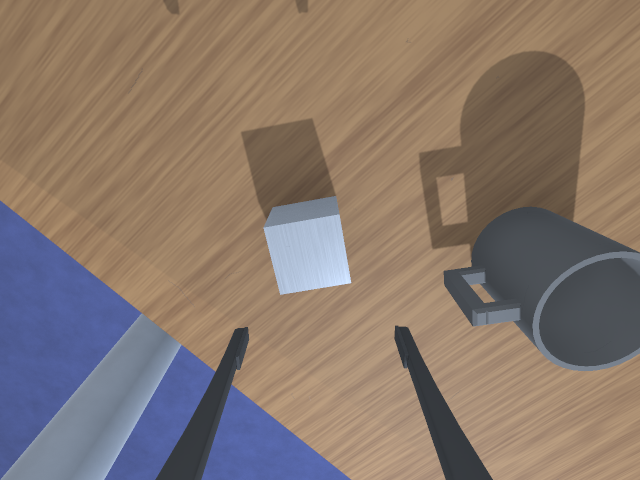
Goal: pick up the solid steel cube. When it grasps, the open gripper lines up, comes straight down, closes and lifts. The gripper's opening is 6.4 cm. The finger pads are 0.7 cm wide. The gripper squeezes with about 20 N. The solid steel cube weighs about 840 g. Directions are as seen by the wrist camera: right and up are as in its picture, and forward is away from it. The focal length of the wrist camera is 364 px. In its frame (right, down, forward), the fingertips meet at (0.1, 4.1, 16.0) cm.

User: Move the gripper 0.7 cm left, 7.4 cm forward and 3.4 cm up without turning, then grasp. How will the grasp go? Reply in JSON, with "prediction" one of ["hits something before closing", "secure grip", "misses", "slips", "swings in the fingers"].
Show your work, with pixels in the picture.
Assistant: Open fingertips: (260, 251) and (359, 250)
Their height above the table: 4.3 cm
Way in: clear.
The fingers overlap it by 0.4 cm from their tips.
Width at the pads: 4.8 cm
Once gripped, the pads press on it about 10° from head-on.
Weight: about 840 g
Center of mass: (309, 242), 0.2 cm horizontally from the middle of where it's gripped
The pads can hold that.
Answer: {"prediction": "secure grip"}

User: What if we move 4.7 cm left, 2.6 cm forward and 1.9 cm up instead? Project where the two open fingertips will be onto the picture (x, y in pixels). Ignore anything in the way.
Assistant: (166, 283) and (291, 282)

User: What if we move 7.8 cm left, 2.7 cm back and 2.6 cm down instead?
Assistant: (20, 424) and (196, 422)
